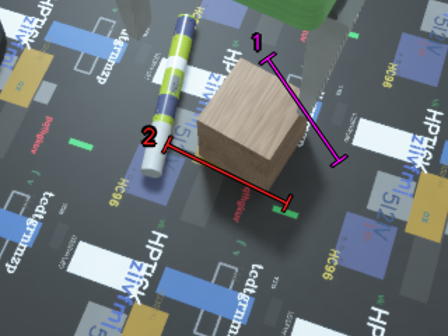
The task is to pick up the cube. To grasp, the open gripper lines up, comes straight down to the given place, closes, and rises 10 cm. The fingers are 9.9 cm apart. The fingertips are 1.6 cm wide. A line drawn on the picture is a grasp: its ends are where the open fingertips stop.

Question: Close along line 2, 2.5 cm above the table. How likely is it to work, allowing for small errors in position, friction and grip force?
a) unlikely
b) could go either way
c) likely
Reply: a
